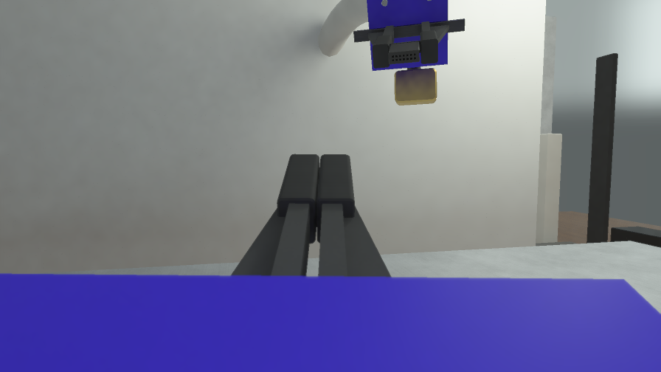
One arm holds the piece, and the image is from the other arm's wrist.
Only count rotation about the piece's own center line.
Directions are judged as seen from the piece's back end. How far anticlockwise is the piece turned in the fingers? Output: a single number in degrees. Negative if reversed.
0.0
